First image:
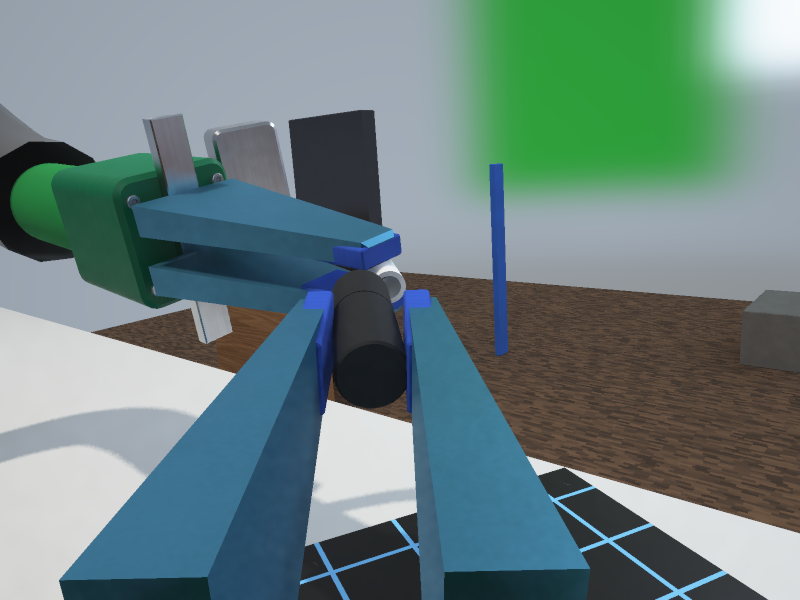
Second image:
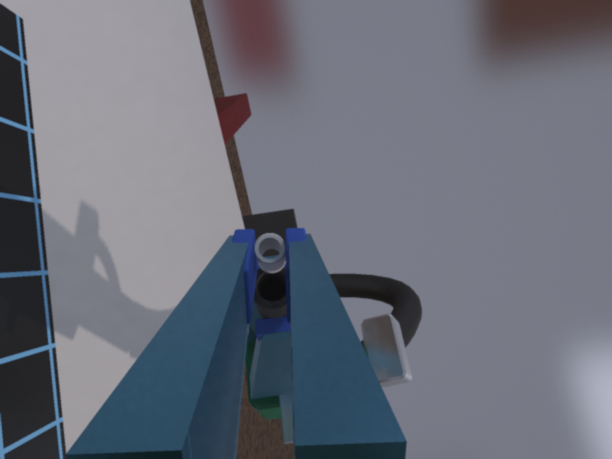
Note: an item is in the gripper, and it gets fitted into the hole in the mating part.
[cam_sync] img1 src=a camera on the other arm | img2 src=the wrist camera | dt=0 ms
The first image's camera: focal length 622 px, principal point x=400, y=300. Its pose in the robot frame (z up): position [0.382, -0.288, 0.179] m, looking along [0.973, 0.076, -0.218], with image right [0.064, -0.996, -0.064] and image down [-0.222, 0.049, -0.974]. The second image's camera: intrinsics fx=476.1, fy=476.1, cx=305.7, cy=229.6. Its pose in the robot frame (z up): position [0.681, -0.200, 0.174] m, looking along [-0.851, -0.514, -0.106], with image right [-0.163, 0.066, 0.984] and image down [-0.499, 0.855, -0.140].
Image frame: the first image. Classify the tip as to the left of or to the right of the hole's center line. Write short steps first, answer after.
Tip at x=388, y=287, hole at x=360, y=297
Gap along the axis ≈ 4.0 mm
Pushed straight in, it lands at x=390, y=292
Its miss has a component of 30.5 px to the right
Scale that way ≈ 3.81 px/mm
Offset = 30.5 / 3.81 = 8.0 mm
So: right
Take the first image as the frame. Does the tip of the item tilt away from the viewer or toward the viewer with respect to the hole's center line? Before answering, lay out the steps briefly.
Tip at x=388, y=287
10 mm back along its center line: x=381, y=275
If it were straight, that would be at x=385, y=275
The difference has a component of 1.0 px toward the viewer
At about 3.32 px/mm, that's 1.0 / 3.32 = 0.3 mm
Its back end leans asin(0.3 / 10) = 2° that way, so its tip points away from the viewer
So: away
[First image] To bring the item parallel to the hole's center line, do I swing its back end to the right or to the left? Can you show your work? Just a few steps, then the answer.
Tip at x=388, y=287
10 mm back along its center line: x=381, y=275
If it were straight, that would be at x=385, y=275
The difference has a component of 3.5 px to the left
At about 3.52 px/mm, that's 3.5 / 3.52 = 1.0 mm
Its back end leans asin(1.0 / 10) = 6° that way, so its tip points to the right
So: right
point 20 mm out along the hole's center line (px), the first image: x=356, y=272
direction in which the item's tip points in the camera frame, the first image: [0.22, 0.36, -0.91]
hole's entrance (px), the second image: x=272, y=286
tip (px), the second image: x=271, y=258
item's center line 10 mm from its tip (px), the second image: x=270, y=252
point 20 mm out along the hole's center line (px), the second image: x=268, y=268
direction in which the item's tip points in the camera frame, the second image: [-0.03, 0.27, 0.96]
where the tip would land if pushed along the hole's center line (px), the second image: x=272, y=262
